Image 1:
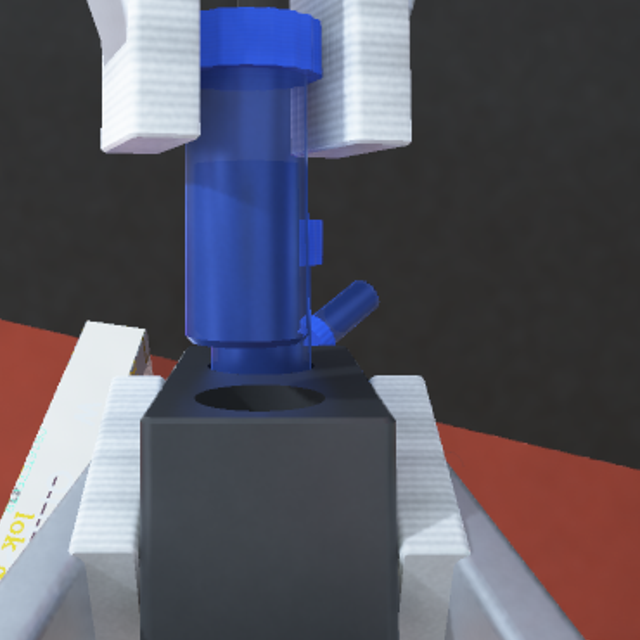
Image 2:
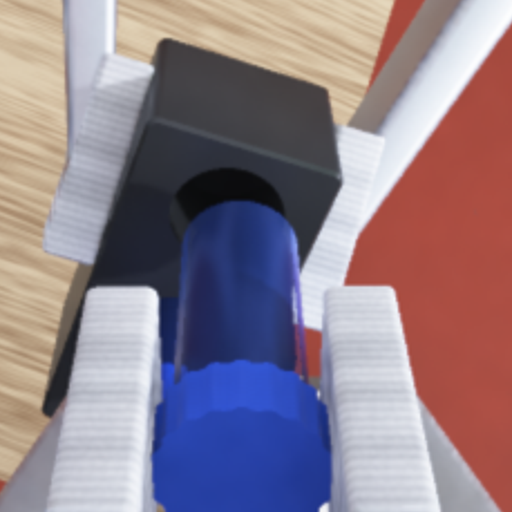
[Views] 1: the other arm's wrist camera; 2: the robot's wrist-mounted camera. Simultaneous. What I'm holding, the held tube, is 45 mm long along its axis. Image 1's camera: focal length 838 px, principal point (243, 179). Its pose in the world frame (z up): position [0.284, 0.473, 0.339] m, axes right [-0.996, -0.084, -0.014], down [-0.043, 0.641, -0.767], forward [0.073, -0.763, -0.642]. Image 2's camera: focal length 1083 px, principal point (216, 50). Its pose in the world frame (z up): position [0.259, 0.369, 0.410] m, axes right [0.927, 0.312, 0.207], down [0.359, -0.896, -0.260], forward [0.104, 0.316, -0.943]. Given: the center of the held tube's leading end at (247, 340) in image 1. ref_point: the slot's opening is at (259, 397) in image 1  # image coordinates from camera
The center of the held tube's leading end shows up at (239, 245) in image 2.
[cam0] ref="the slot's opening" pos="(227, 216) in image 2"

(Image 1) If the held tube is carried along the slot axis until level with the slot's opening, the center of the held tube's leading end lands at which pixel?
(247, 398)
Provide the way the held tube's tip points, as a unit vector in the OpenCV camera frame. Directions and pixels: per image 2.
[0.01, -0.44, 0.90]
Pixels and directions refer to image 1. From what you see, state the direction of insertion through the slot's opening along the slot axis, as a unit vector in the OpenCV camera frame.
[0.01, 1.00, -0.06]
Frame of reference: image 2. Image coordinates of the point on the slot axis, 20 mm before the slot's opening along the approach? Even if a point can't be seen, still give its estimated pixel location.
(226, 296)
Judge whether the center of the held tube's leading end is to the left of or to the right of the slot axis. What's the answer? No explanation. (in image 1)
left
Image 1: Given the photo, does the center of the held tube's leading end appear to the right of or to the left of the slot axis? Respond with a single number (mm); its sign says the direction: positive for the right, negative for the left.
-1.7
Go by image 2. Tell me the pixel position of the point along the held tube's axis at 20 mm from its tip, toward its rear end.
(240, 332)
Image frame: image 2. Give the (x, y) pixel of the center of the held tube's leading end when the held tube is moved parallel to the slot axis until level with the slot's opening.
(239, 214)
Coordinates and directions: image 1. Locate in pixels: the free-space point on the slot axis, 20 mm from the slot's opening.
(258, 257)
